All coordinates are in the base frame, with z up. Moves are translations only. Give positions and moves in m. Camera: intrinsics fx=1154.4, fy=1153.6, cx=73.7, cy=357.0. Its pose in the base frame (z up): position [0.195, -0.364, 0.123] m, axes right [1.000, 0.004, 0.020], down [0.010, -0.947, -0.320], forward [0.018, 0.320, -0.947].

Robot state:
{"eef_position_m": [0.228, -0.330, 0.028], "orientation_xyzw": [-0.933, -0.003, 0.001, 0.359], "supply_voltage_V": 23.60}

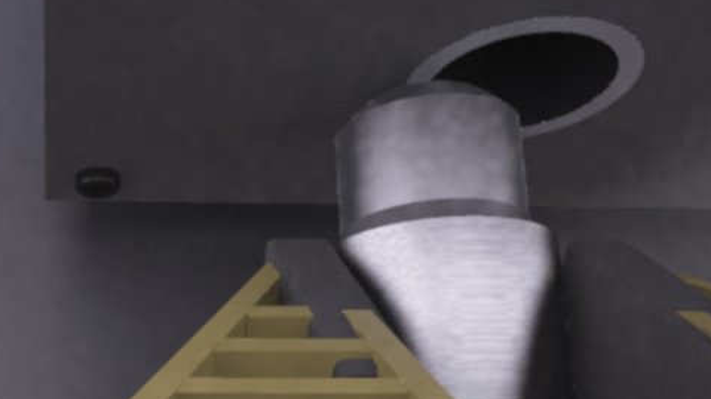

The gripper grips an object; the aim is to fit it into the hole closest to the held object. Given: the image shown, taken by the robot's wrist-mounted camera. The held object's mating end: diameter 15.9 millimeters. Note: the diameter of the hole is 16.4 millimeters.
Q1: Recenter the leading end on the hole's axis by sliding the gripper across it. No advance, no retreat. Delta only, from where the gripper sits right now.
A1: [0.008, 0.000, 0.001]
